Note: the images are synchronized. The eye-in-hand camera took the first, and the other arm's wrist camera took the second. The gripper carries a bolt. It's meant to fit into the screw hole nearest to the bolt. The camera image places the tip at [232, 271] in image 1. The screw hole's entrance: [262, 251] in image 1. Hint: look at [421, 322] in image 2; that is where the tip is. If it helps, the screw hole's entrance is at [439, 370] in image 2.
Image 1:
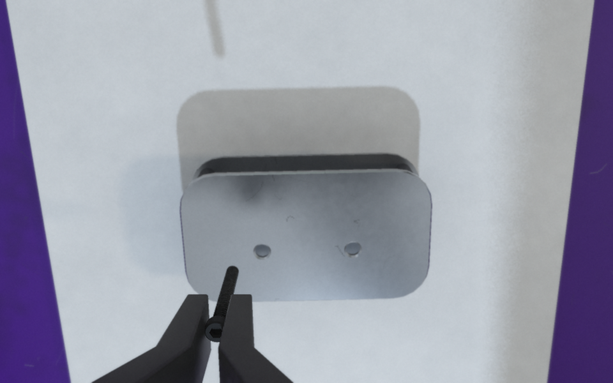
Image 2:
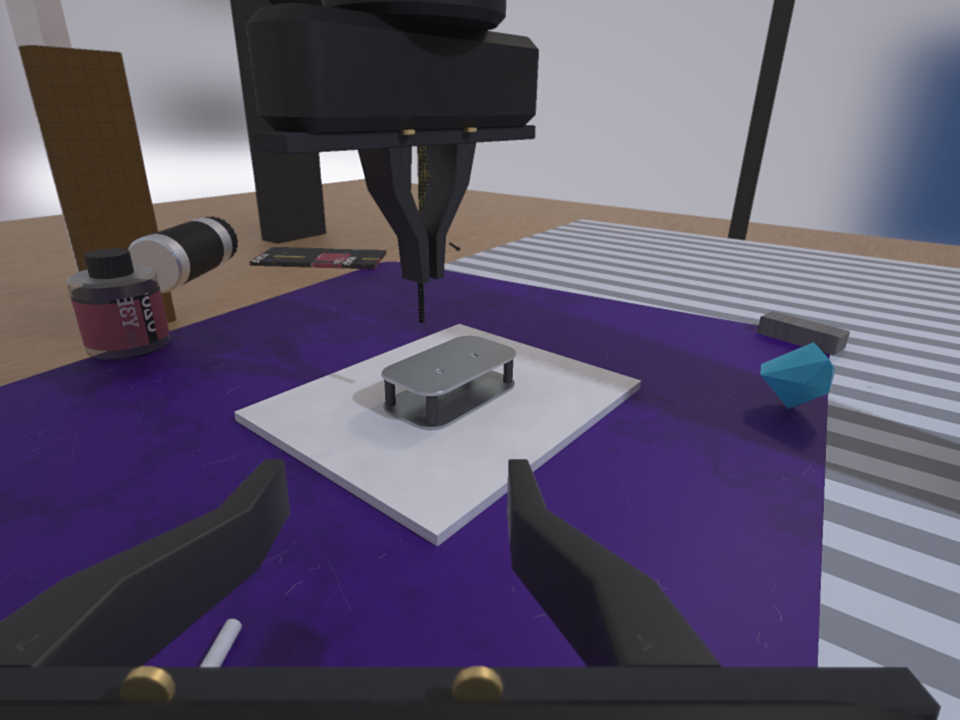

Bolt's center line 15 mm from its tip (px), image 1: [224, 302]
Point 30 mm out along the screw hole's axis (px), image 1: [254, 305]
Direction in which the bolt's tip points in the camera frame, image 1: [0.00, -0.31, 0.95]
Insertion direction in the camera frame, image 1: [-0.01, -0.31, 0.95]
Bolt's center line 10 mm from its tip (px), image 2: [421, 300]
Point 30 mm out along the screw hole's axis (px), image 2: [439, 310]
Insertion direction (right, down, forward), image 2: [-0.02, 0.91, 0.41]
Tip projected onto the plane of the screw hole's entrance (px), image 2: [422, 370]
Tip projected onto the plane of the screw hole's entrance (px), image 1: [242, 231]

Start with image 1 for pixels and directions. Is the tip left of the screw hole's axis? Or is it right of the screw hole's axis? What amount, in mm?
Left, 6.3 mm

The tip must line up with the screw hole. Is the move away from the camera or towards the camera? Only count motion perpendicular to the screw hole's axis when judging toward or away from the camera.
Away

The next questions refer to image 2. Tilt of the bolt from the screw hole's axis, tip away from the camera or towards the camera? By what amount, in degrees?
Away, 0.3°
